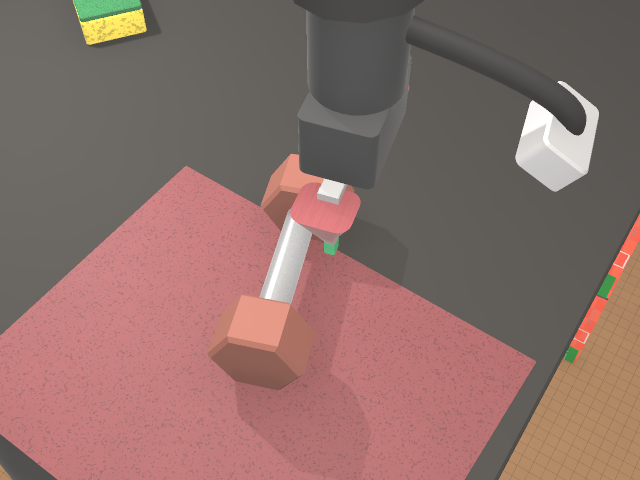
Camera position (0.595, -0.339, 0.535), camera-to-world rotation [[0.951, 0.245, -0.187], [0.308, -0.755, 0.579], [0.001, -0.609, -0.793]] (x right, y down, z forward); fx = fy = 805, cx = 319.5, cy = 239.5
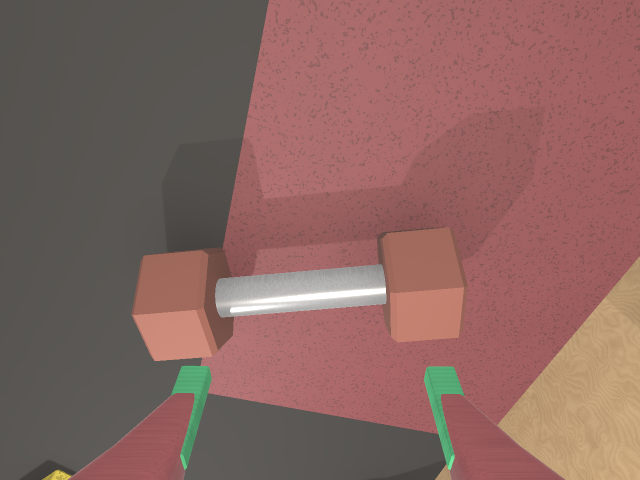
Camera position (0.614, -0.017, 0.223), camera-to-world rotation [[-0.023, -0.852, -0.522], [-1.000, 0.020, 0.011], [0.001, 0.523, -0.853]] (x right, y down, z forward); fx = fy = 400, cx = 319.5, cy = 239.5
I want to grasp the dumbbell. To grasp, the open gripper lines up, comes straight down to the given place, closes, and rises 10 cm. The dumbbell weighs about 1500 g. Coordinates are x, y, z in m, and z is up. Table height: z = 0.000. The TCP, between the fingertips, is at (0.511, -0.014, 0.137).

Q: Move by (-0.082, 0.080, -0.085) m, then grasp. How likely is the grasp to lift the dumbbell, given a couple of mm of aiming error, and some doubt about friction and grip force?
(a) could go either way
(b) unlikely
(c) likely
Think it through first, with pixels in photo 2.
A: Open fingertips: (134, 353) and (246, 353)
Their height above the table: 0.051 m
Way in: clear.
The fingers overlap it by 0.004 m from their tips.
They meet a corner or a slope.
That's too steep for friction to hold.
Answer: b
